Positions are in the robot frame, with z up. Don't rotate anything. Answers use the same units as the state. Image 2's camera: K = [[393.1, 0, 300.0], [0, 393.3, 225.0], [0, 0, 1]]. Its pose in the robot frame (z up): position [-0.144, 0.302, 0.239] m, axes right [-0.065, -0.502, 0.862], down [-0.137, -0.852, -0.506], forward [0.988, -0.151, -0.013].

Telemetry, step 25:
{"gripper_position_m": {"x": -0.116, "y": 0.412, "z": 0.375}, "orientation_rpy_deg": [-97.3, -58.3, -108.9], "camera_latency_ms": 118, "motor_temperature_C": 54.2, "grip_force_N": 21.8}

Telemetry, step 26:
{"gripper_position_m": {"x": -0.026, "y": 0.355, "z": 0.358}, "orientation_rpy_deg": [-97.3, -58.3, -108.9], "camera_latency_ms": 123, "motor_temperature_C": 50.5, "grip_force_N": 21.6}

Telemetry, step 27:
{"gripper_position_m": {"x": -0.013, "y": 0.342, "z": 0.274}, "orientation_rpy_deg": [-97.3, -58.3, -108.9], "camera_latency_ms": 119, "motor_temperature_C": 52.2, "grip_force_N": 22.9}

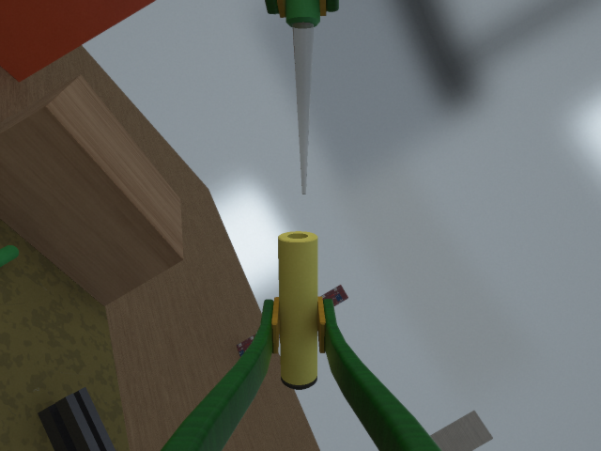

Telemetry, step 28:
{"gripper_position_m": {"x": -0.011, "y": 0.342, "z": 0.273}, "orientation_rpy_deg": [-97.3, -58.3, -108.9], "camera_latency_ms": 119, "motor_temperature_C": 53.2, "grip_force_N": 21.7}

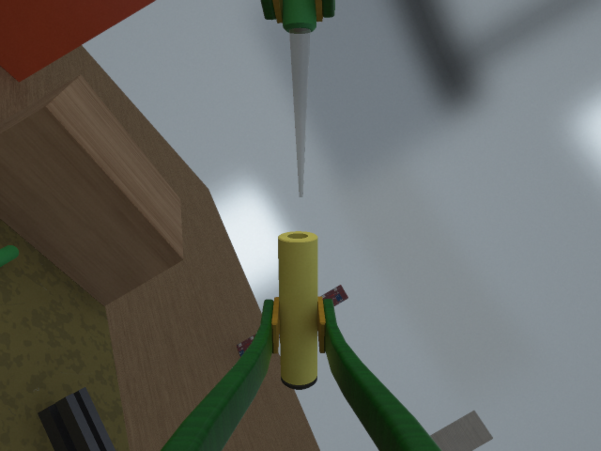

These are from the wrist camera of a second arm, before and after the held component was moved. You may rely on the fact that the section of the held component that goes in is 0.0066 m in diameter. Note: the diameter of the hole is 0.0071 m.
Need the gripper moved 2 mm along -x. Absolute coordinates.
{"x": -0.013, "y": 0.342, "z": 0.273}
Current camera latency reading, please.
119 ms
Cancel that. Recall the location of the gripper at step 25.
{"x": -0.116, "y": 0.412, "z": 0.375}
